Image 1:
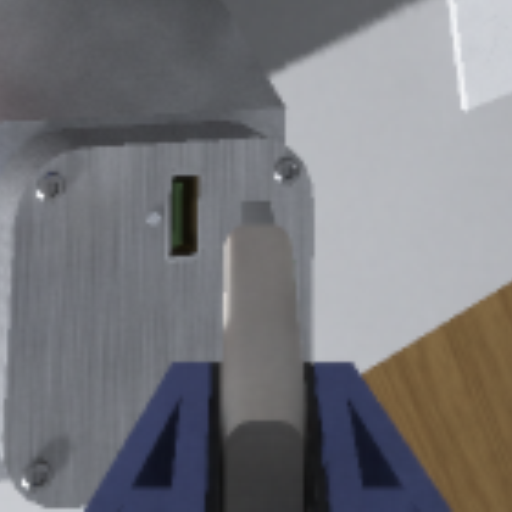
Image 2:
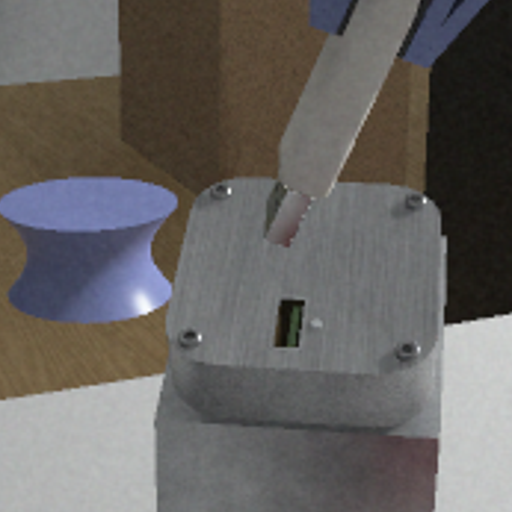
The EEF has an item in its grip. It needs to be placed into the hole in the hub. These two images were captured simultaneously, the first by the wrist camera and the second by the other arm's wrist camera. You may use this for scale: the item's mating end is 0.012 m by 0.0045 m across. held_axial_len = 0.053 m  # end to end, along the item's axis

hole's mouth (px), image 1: [184, 215]
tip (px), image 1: [257, 242]
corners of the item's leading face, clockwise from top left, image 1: [241, 200], [273, 200], [273, 284], [241, 284]
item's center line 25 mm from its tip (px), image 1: [260, 338]
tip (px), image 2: [277, 224]
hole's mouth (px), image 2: [289, 323]
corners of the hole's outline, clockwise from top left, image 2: [279, 298], [304, 300], [298, 348], [272, 346]
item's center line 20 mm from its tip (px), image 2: [321, 131]
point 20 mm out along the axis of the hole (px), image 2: [286, 247]
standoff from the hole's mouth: 0.0283 m
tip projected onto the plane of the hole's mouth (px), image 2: [282, 335]
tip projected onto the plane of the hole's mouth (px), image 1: [189, 194]

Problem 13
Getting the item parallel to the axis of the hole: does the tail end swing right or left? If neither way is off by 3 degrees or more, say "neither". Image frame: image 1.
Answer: right

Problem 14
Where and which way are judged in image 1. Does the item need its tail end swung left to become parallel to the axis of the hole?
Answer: no

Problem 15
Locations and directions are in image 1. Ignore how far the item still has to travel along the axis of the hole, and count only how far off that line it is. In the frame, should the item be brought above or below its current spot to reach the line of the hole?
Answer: Below

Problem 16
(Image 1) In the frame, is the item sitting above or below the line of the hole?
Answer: Above

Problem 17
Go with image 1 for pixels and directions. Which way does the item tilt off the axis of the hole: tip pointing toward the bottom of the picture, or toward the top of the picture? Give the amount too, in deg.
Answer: 10 degrees up

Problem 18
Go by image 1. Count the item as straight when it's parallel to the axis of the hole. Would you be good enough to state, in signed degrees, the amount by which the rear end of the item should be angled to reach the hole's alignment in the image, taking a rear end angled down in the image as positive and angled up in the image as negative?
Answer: -10°

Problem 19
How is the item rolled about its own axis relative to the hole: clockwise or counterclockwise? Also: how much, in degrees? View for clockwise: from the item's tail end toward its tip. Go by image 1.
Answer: 3 degrees counterclockwise

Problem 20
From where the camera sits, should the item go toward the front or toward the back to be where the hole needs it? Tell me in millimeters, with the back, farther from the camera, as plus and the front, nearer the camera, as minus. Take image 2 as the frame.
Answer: +3.0 mm
